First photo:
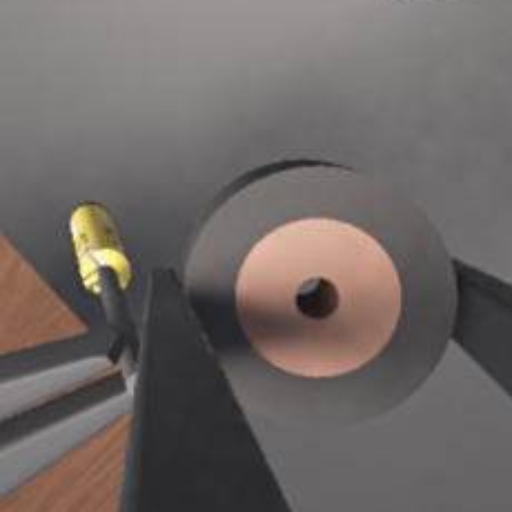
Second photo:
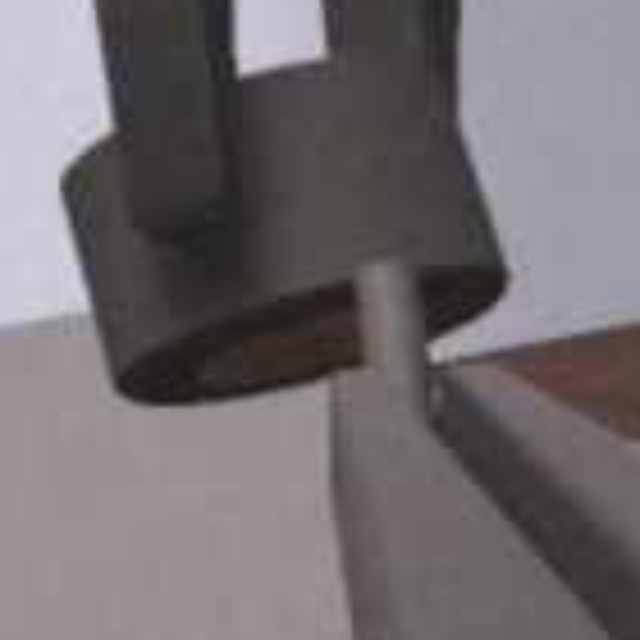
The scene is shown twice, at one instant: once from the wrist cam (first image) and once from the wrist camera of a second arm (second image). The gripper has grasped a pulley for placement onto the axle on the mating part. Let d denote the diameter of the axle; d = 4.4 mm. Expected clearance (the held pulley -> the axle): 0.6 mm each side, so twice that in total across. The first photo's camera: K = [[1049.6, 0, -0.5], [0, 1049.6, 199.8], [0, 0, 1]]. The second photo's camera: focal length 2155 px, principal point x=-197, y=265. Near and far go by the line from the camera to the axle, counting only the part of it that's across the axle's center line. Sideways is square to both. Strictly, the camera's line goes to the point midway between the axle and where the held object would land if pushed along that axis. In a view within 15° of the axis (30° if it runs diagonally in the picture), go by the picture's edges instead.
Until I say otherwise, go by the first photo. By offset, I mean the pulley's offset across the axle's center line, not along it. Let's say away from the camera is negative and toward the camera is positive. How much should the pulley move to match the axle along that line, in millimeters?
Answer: -4.5 mm

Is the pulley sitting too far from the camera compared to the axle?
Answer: No

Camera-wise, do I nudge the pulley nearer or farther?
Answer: farther

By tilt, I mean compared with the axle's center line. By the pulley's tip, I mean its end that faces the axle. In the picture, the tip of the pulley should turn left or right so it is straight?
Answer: left

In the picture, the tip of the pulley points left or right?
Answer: right

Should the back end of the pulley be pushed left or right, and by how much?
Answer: Right, 4.2°

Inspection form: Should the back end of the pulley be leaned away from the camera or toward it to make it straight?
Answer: The back end should be leaned 9.7° away from the camera.

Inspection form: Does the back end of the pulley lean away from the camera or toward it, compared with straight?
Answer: The back end leans 9.7° toward the camera.

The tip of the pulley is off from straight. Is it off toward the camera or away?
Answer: away

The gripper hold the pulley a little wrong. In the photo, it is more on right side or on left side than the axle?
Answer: Right side

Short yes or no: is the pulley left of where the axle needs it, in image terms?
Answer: No

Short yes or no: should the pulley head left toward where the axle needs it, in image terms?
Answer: Yes
